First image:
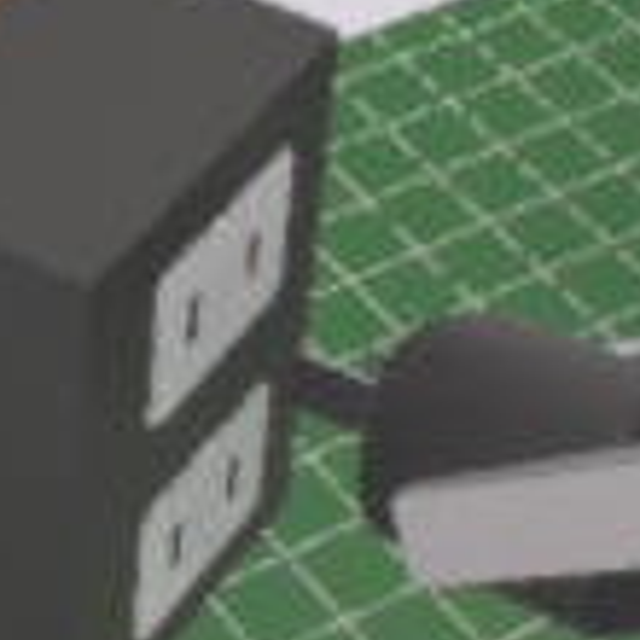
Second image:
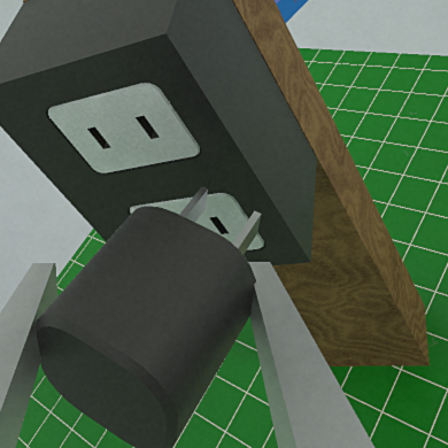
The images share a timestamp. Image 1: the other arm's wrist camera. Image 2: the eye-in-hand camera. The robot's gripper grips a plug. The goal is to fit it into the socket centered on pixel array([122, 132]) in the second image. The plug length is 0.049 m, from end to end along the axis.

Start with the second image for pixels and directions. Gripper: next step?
Tilt the plug's tail end 21° right and 5° farther from the camera, pivoting on its tip. Turn it 28° counterclockwise, as seen from its tail end. Shift the plug 26.6 mm left and 8.5 mm closer to the camera. Then guide it straight in.
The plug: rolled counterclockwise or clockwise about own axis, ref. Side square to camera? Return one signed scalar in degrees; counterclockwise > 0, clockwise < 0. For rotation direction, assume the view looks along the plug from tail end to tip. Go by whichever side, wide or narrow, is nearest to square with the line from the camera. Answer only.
+18
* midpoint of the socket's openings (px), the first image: (223, 287)
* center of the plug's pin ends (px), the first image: (328, 372)
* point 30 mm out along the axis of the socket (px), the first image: (471, 400)
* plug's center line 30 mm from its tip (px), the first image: (529, 459)
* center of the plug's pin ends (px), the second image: (230, 208)
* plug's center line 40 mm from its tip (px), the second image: (127, 350)
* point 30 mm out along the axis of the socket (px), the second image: (82, 250)
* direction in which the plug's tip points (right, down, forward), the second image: [0.54, -0.50, 0.67]
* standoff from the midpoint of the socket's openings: 6.3 mm
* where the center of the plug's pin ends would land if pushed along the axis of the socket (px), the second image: (233, 186)
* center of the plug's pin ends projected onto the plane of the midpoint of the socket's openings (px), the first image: (281, 350)
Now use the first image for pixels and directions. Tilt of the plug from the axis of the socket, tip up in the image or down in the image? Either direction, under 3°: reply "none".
none
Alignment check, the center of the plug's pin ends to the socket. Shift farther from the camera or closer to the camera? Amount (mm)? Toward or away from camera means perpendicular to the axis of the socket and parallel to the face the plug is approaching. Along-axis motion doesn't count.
closer, 27.7 mm
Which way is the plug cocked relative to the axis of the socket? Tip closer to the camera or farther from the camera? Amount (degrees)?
farther, 21°
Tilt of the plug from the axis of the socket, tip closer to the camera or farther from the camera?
farther
